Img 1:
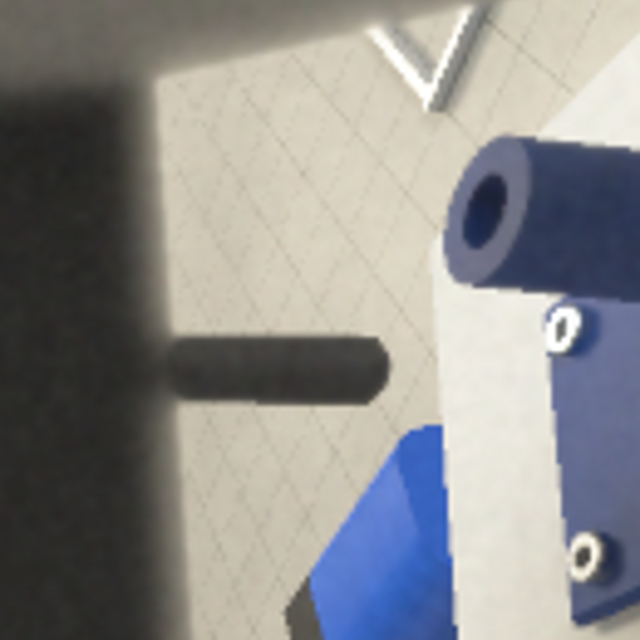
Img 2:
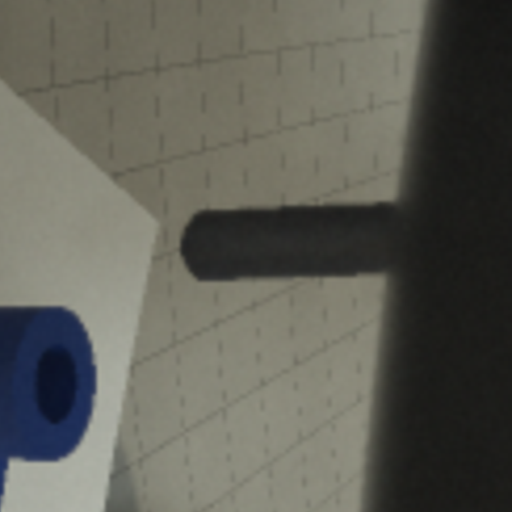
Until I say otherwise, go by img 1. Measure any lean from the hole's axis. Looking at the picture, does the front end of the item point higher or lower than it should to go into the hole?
higher
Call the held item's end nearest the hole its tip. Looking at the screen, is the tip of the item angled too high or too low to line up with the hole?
Too high
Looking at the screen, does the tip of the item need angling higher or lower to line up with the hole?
Lower
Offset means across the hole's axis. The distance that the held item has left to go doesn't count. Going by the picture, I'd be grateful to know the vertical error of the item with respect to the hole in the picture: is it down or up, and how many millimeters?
Down, 12.4 mm
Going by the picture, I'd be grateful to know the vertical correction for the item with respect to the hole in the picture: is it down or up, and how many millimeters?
Up, 12.4 mm
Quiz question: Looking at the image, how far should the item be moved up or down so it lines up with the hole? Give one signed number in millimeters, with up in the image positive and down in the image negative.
+12.4 mm
